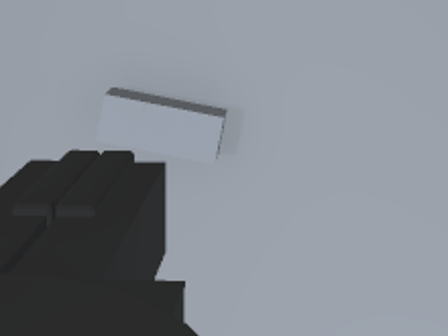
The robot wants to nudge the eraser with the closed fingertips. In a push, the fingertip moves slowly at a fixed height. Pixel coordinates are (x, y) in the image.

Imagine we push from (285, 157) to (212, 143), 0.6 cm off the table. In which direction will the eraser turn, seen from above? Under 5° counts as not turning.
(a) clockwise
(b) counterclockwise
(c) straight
c
